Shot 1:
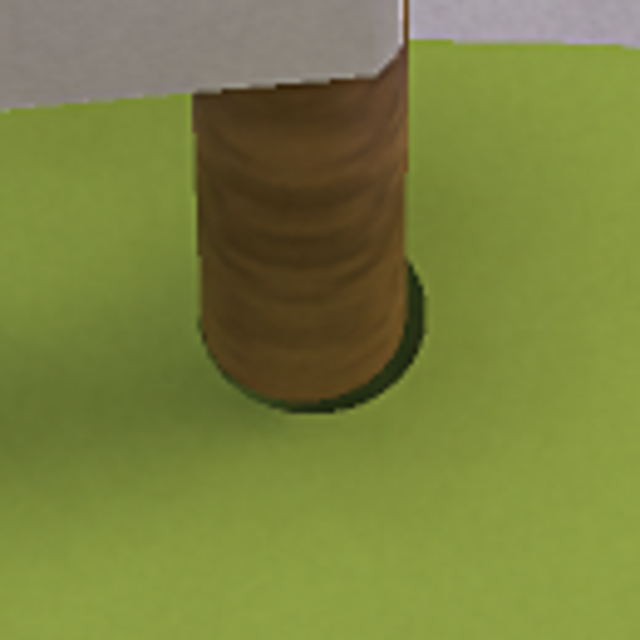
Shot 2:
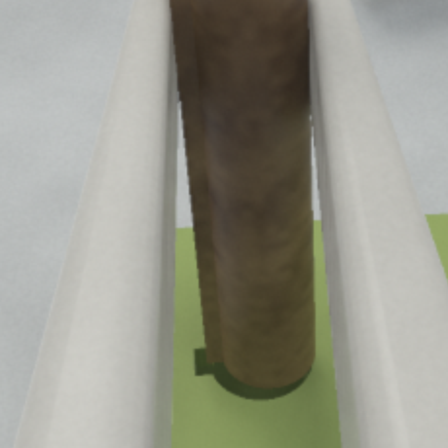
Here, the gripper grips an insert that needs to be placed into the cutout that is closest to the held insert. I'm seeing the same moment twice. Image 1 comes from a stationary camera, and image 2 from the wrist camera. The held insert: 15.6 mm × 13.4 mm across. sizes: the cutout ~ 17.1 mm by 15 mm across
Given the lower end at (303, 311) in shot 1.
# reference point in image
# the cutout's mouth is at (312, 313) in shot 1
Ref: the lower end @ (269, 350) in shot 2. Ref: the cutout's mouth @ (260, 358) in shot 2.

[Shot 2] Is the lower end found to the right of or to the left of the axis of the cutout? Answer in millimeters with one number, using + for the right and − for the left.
1

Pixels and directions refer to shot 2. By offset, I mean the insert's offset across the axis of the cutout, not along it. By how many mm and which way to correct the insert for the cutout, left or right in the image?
1 mm left

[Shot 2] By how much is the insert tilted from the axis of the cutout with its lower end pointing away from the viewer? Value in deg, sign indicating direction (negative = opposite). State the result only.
1

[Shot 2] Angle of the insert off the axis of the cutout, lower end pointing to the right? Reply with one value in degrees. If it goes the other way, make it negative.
1

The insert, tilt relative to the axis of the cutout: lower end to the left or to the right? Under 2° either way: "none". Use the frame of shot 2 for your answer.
none

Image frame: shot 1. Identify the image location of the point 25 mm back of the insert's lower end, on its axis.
(300, 110)

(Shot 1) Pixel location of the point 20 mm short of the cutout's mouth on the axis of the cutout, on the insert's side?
(313, 160)

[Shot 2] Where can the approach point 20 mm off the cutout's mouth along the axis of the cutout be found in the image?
(257, 260)

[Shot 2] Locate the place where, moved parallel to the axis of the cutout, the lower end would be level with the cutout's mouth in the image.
(269, 361)

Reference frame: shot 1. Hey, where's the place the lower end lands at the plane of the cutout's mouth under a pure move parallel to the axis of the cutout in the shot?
(303, 329)
